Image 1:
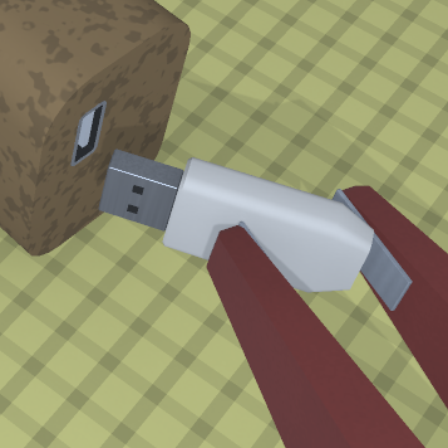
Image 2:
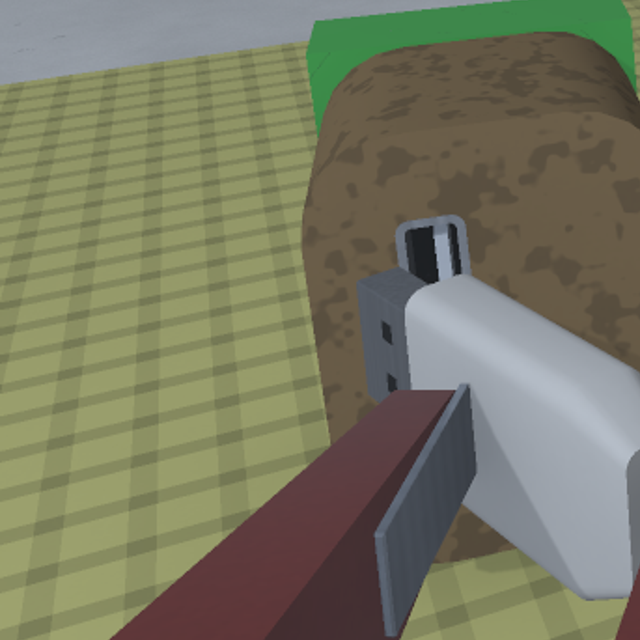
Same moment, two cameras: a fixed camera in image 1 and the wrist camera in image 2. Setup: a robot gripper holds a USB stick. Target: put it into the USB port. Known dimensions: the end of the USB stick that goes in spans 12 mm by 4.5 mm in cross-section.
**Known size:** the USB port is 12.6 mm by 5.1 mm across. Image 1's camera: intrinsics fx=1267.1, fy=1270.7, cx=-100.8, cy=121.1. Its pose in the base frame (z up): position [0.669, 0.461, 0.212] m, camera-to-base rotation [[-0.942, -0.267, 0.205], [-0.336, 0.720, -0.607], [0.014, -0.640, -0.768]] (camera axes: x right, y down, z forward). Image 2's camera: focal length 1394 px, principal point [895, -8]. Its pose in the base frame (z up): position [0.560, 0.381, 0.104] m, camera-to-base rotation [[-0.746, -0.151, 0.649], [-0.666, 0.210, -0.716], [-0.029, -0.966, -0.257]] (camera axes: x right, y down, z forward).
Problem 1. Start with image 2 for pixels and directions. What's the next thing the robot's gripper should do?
Tilt the USB stick's tail end 28° left and 4° away from the camera, pivoting on its tip. Move the USB stick 4.9 mm right. Then push it straight in.
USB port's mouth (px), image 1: [88, 134]
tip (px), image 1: [106, 179]
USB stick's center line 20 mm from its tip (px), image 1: [221, 216]
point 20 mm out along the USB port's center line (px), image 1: [173, 204]
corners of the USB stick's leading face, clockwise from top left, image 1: [115, 147], [104, 191], [97, 210], [108, 166]
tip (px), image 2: [383, 330]
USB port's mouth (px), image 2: [437, 282]
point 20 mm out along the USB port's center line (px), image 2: [439, 377]
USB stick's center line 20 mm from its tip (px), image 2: [493, 405]
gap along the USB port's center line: 9.1 mm
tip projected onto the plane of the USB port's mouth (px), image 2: [385, 289]
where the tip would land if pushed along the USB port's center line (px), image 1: [68, 147]
